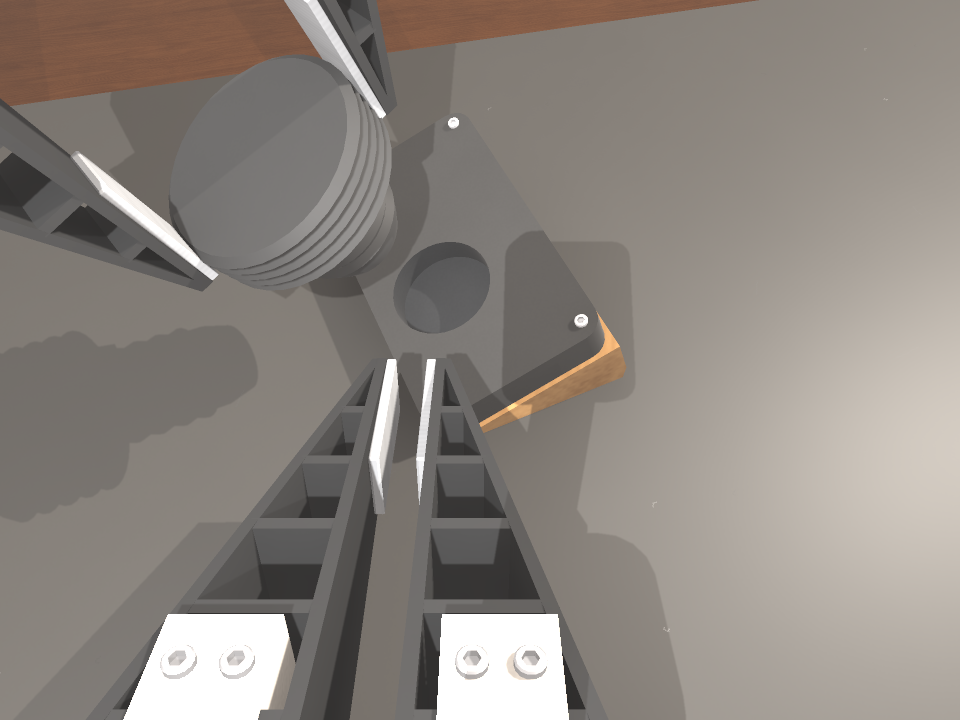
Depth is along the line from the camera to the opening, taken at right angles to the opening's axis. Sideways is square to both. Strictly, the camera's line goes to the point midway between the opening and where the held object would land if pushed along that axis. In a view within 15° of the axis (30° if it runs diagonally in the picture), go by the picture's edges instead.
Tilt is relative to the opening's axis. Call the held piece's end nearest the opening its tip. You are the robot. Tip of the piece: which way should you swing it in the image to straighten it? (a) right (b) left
b
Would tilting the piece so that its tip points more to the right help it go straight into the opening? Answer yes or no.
no
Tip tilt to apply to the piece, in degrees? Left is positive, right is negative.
+9°
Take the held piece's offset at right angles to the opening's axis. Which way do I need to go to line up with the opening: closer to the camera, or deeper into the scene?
Closer to the camera.
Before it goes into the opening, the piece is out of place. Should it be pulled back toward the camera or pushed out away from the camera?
Pulled back
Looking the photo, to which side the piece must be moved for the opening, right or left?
Right
